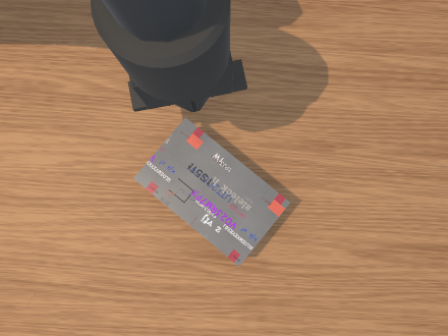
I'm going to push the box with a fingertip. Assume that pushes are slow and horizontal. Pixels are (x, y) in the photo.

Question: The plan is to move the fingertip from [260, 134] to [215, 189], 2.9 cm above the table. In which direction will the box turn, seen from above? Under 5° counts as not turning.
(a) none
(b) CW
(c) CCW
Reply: a
